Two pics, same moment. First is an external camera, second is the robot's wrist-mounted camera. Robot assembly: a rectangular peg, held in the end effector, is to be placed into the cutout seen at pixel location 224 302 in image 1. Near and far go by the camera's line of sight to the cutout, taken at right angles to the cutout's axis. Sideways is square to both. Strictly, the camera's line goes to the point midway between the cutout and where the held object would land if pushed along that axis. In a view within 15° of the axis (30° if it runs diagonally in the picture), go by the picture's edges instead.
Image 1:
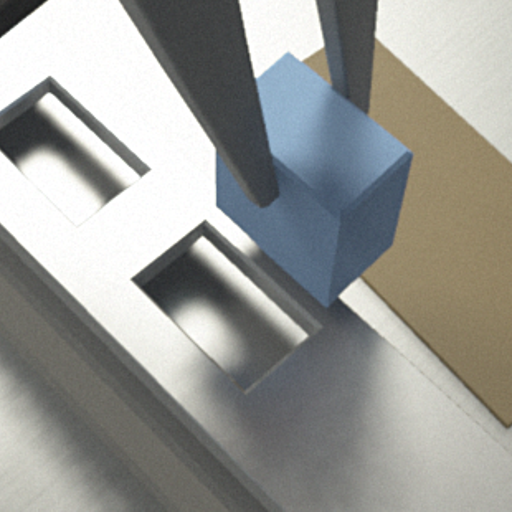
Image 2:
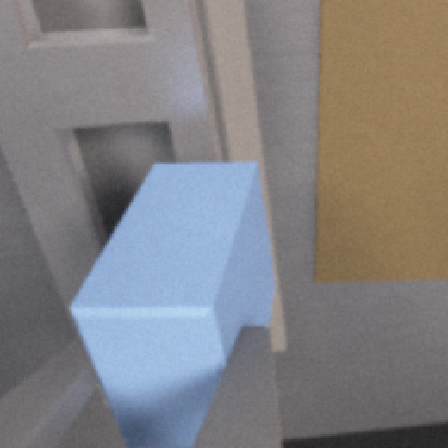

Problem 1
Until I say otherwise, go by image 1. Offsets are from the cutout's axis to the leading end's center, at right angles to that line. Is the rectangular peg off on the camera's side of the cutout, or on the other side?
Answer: the other side

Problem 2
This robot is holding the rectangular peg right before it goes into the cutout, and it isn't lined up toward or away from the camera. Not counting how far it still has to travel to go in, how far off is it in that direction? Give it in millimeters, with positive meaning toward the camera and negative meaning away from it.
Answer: -17.2 mm

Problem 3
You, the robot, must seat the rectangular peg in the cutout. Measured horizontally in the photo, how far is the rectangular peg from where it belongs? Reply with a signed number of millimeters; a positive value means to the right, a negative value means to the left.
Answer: +13.3 mm

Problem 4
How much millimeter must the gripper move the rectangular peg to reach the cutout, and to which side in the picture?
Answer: 13.3 mm to the left

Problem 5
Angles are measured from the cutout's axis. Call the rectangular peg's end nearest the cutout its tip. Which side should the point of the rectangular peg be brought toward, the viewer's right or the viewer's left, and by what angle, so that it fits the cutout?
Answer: The viewer's left, 3.8°

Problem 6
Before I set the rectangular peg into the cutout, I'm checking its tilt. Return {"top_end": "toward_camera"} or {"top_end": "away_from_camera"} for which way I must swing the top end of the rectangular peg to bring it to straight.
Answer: {"top_end": "away_from_camera"}
